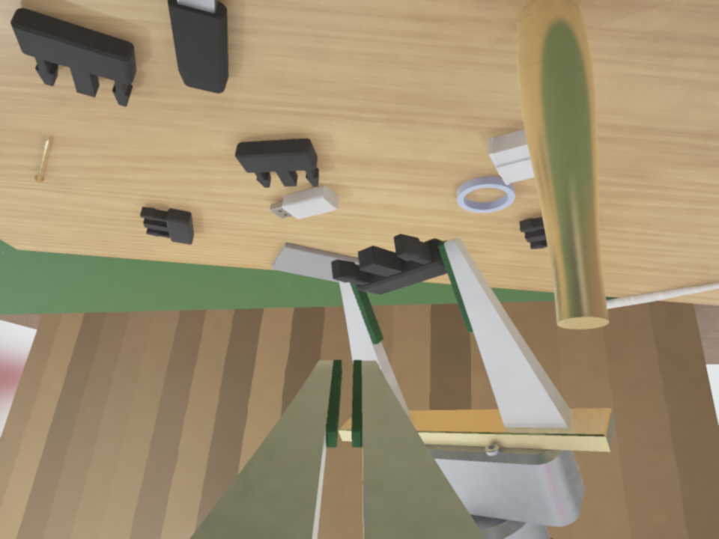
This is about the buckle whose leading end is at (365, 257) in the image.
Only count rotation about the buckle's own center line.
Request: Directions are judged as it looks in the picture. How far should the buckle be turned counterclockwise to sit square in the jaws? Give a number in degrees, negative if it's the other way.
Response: -5
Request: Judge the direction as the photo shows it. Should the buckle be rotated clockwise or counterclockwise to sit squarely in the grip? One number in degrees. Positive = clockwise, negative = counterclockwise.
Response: 5
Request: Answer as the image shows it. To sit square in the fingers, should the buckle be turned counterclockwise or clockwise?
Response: Clockwise
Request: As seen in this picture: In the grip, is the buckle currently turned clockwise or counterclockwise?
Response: Counterclockwise
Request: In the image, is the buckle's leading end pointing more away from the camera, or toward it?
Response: Toward
